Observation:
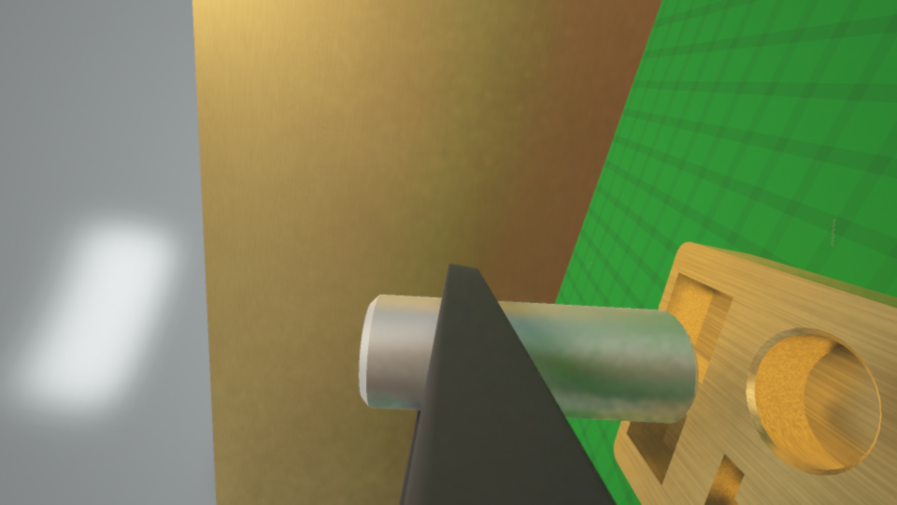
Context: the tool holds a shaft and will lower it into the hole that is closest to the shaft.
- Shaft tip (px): (669,364)
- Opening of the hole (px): (802,397)
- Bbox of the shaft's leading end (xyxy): [646, 318, 698, 414]
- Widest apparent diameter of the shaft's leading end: 97 px
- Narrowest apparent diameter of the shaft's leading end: 51 px
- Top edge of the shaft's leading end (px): (667,318)
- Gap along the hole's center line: 32.2 mm
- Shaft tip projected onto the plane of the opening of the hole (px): (788,387)
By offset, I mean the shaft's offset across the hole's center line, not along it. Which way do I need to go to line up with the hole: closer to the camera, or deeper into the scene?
Closer to the camera.
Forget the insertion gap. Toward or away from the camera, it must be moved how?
Toward the camera
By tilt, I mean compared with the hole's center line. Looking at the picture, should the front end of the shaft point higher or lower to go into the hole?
lower
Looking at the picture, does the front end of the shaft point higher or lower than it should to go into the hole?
higher
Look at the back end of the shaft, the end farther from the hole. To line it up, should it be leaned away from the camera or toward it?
Toward it
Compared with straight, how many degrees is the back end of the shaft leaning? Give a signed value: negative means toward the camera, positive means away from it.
+3°
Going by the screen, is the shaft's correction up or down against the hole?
The correction is down on the screen.
